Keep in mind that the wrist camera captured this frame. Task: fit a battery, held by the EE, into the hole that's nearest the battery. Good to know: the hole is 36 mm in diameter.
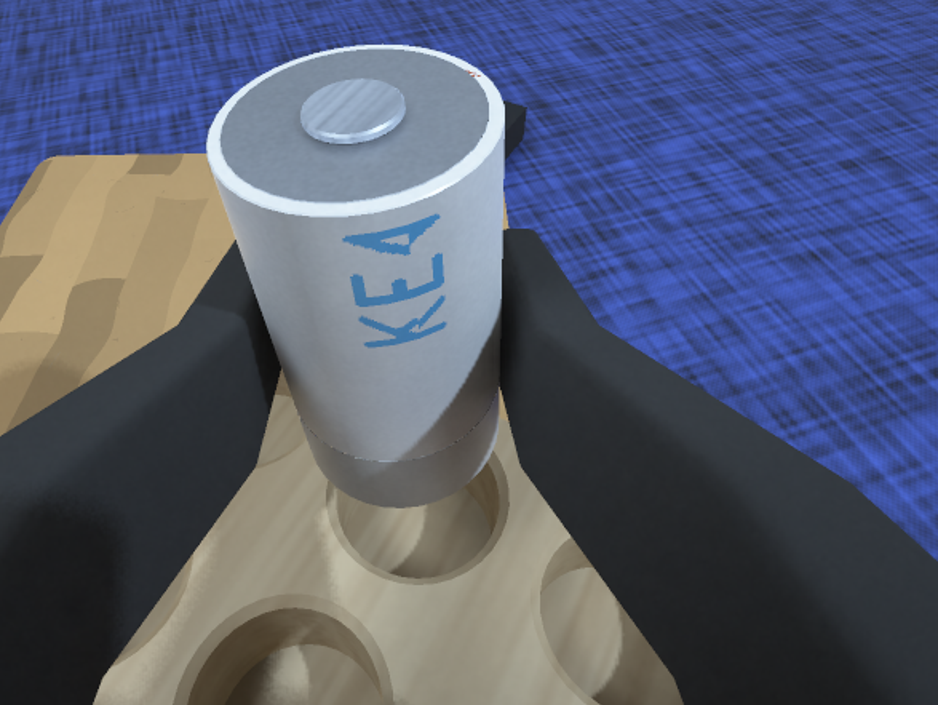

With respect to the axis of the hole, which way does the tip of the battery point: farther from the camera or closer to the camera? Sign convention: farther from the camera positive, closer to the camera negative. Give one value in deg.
-0.5
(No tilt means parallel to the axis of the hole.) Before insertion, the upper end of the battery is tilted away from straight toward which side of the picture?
Left
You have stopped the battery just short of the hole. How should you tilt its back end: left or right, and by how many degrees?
Right, 3.6°
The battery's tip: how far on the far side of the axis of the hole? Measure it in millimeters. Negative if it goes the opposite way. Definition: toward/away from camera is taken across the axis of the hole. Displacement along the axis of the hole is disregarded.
-6
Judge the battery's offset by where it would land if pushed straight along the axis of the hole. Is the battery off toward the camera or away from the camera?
toward the camera
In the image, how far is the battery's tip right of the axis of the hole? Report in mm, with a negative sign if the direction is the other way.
-2
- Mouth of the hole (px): [417, 490]
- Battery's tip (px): [402, 418]
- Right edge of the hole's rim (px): [499, 488]
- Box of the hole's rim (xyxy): [335, 420, 499, 573]
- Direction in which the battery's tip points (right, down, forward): [0.10, 0.70, 0.71]
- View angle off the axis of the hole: 26.5°
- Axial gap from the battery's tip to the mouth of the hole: 38 mm
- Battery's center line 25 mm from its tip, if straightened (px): [398, 325]
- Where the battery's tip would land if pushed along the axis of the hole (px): [406, 516]
